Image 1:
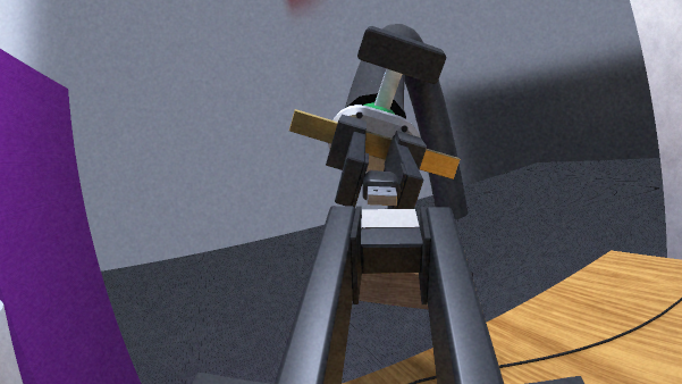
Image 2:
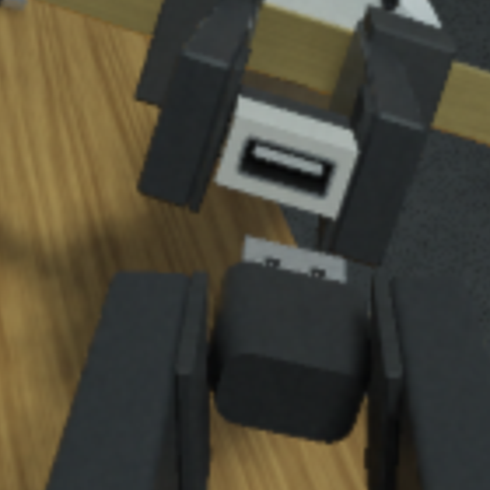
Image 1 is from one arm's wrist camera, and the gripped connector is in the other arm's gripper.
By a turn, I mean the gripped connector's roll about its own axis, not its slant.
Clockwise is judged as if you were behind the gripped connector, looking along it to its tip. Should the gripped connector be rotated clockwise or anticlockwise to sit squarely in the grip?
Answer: anticlockwise
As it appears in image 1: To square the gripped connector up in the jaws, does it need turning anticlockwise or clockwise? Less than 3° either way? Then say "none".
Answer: clockwise
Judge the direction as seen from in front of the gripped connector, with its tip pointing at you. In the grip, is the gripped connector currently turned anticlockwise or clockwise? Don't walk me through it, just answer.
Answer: anticlockwise
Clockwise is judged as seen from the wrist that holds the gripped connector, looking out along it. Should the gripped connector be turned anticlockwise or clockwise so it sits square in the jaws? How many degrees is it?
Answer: anticlockwise, 14°
